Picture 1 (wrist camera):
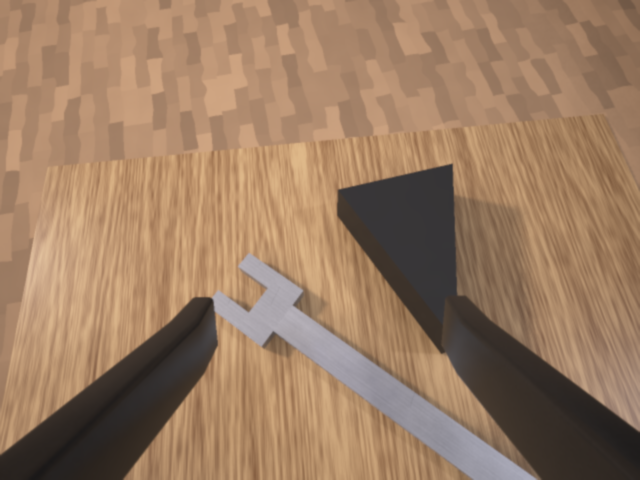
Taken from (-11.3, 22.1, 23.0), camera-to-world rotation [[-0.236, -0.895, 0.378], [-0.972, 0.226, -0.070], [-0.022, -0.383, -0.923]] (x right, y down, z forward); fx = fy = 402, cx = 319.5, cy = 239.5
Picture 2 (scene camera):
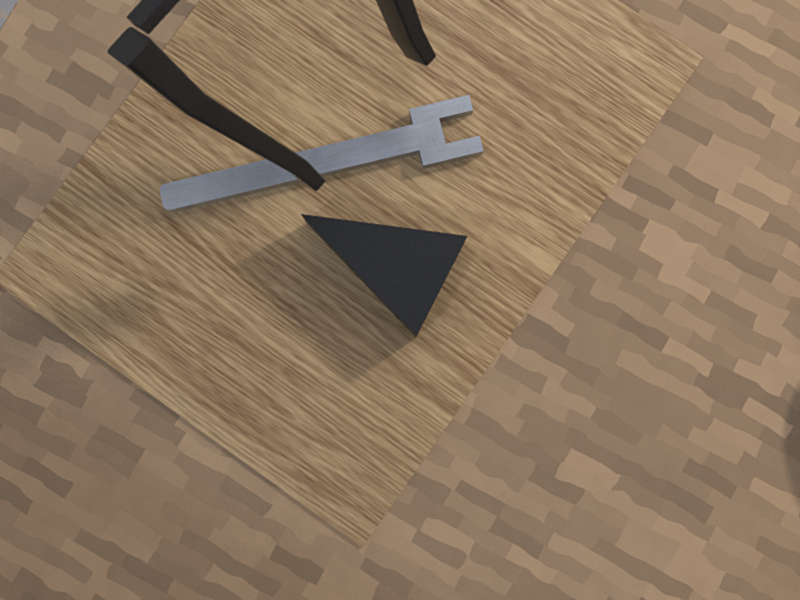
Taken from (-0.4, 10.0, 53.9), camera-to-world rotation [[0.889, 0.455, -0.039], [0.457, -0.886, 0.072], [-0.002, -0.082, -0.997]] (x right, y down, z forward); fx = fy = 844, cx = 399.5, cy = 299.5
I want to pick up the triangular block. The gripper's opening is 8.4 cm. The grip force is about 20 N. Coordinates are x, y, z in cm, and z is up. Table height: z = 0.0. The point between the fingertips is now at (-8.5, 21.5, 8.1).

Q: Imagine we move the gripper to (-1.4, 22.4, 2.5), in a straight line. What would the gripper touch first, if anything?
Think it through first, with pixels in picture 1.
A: Path of the gripper's tip: (329, 322) to (282, 224)
Height above the table: 8.1 cm to 2.5 cm
After 7.1 cm, a finger hits the triangular block at (385, 250).
Answer: The triangular block
